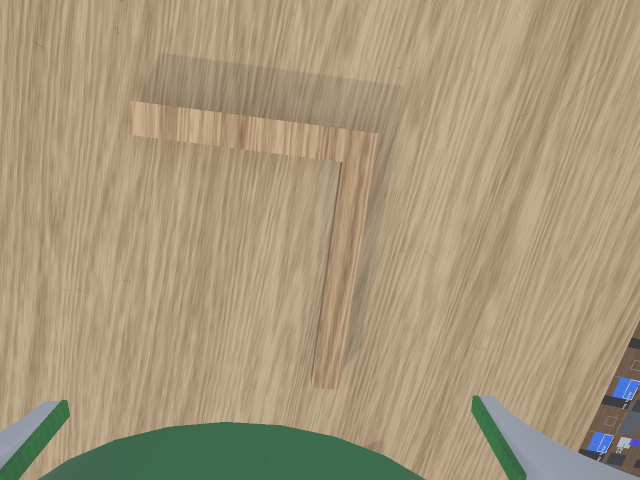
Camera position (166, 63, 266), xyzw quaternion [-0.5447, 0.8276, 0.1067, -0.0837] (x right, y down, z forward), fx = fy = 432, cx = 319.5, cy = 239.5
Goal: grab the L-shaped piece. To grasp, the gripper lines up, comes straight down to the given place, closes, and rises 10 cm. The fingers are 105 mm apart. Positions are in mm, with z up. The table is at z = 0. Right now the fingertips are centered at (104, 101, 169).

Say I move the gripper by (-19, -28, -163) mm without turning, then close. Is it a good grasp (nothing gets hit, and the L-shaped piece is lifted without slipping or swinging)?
Yes.

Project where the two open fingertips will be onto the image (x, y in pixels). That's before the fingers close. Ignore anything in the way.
(263, 248) and (429, 248)

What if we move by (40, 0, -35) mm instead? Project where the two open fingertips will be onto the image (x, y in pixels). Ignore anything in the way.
(61, 236) and (393, 235)

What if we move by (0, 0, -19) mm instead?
(103, 367) and (449, 363)
